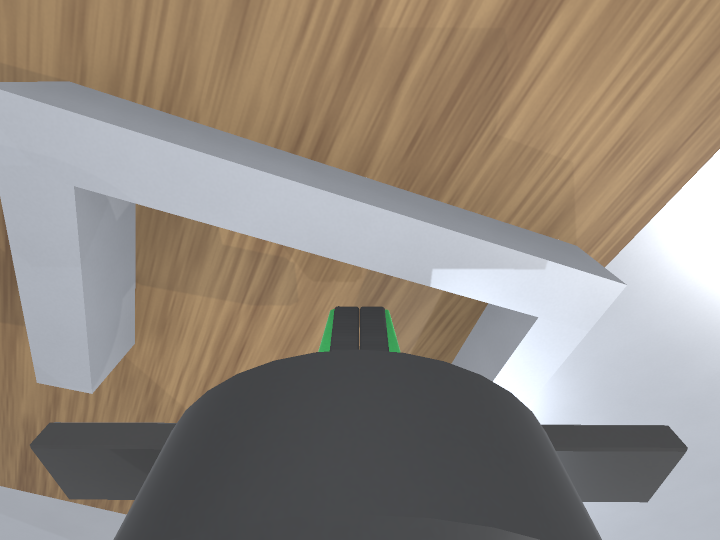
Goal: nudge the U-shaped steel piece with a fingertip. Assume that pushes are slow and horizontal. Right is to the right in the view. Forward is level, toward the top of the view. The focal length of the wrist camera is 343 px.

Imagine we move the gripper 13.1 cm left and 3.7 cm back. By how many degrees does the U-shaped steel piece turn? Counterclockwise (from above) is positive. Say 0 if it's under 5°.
0
